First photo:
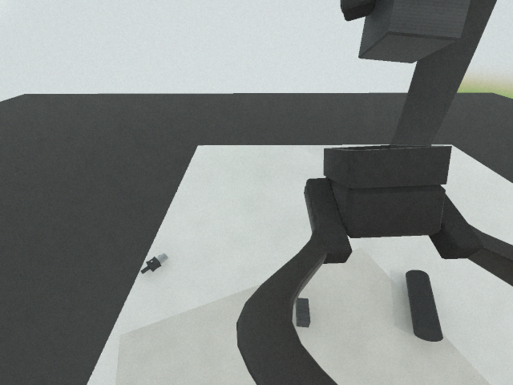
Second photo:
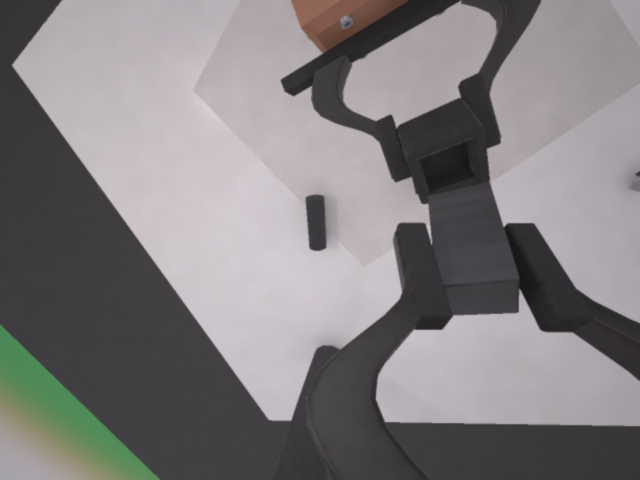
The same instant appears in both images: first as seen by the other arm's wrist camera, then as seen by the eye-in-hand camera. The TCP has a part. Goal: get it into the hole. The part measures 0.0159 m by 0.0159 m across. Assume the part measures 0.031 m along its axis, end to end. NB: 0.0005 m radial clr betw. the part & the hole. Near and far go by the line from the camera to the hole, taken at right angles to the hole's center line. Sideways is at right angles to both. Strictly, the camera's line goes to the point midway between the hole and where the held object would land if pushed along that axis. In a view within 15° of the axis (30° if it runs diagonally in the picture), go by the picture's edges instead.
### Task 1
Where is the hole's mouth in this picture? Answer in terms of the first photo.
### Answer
(376, 147)

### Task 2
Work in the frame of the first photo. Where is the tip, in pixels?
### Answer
(401, 50)

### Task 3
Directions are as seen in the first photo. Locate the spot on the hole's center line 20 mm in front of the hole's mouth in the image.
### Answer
(381, 74)

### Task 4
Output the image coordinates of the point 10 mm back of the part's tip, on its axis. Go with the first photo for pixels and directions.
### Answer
(411, 5)

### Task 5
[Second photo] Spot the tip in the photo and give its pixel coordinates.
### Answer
(460, 207)

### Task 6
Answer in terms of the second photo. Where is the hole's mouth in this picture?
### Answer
(449, 170)

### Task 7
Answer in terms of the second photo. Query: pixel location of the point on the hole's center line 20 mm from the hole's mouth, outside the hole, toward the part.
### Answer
(465, 207)

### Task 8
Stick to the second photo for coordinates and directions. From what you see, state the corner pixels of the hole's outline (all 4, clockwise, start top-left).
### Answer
(420, 161), (471, 142), (476, 178), (430, 194)

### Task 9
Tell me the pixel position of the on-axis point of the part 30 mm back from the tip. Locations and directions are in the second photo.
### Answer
(478, 298)

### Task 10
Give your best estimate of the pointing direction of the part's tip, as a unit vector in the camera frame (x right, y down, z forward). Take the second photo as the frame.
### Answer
[0.17, -0.78, 0.60]

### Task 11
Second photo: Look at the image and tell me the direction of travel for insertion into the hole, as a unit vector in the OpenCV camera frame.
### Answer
[0.04, -0.76, 0.65]

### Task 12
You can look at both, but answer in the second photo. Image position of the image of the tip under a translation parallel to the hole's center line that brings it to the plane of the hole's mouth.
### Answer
(440, 161)

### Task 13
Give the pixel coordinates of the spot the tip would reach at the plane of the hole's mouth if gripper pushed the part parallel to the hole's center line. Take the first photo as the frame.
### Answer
(393, 147)

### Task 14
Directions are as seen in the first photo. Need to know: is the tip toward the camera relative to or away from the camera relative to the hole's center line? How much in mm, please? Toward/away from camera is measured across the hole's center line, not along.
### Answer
Toward, 3.7 mm

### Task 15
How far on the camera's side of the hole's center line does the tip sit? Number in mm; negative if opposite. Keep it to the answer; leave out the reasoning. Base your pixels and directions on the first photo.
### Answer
3.7

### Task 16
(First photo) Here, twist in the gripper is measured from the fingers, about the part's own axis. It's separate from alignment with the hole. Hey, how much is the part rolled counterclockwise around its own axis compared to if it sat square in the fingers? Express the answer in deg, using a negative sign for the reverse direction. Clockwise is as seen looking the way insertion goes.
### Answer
26.4

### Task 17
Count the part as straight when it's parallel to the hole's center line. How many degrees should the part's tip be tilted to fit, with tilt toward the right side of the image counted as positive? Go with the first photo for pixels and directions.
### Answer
7.4°

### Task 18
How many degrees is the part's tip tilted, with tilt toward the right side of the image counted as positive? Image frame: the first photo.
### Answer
-7.4°

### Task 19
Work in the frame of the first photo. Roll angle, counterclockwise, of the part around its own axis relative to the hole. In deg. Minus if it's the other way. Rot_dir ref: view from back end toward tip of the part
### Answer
-0.8

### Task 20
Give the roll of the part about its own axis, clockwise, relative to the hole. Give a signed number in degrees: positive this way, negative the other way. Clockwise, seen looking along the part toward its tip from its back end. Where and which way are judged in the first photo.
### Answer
0.8
